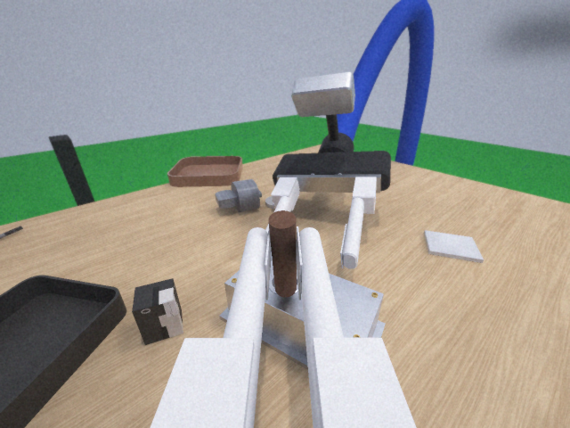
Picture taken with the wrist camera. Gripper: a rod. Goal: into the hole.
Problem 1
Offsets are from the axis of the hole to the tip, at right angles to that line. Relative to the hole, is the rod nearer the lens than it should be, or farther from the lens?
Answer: Nearer
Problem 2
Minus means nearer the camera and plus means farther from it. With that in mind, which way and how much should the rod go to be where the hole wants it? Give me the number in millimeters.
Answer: +11.6 mm
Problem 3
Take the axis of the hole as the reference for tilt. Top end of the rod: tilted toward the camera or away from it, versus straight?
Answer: Toward
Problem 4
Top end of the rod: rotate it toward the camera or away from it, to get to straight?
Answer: Away
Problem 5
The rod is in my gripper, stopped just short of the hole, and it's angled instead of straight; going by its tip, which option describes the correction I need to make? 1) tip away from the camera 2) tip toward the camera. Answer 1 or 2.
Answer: 2
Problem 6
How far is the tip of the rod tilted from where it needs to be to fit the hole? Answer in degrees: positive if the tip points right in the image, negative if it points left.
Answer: +2°
